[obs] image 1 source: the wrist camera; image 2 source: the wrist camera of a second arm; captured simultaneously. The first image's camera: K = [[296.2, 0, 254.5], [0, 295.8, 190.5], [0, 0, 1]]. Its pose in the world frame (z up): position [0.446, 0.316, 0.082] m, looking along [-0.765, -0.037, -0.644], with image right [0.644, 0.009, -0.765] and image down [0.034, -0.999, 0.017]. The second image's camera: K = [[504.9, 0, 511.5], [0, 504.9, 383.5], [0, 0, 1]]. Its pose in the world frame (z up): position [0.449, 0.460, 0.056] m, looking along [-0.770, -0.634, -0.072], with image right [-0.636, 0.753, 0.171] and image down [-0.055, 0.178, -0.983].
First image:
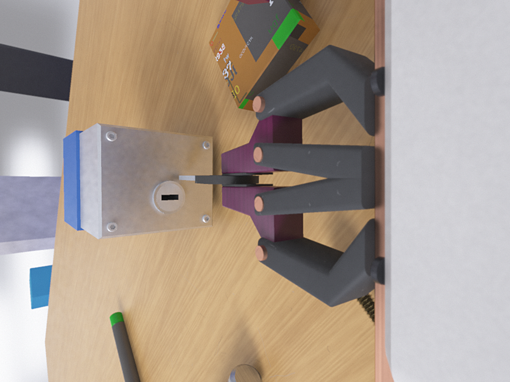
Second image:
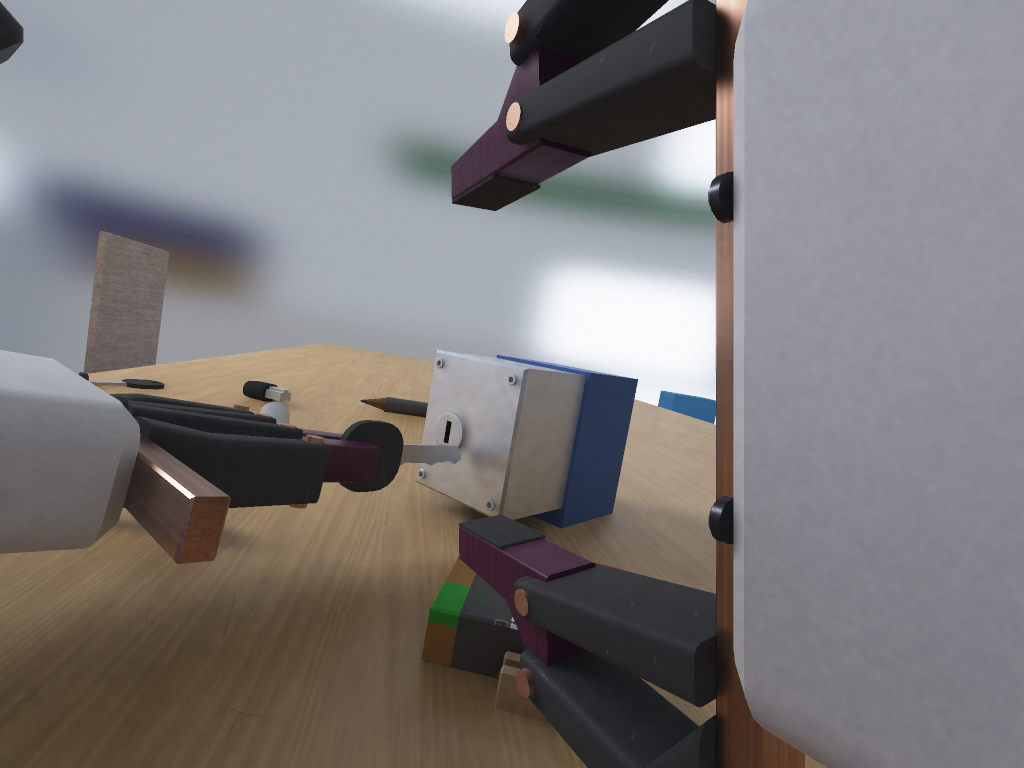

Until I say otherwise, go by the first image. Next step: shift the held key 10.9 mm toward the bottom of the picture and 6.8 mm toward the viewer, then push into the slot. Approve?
Not yet. Swing the held key's back end 3 degrees away from the viewer, pivoting on its tip. Then make that move, and slide it straight in.
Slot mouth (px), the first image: (170, 197)
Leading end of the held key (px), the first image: (184, 177)
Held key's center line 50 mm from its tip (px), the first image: (236, 179)
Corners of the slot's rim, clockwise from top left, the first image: (161, 194), (178, 194), (178, 199), (161, 200)
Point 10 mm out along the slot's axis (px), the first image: (178, 198)
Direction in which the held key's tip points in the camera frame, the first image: [-0.60, -0.05, 0.80]
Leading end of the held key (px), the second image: (459, 455)
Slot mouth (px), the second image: (447, 432)
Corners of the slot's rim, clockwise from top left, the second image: (447, 420), (451, 421), (448, 443), (443, 442)
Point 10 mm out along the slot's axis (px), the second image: (429, 432)
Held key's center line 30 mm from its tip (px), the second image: (400, 455)
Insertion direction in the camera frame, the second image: [0.64, 0.05, 0.77]
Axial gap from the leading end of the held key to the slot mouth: 1.4 mm
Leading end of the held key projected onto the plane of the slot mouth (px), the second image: (461, 455)
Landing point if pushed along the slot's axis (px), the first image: (183, 177)
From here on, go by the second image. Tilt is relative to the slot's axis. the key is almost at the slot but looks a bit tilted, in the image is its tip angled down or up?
its tip is angled down.
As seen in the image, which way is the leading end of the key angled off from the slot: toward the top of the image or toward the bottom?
bottom
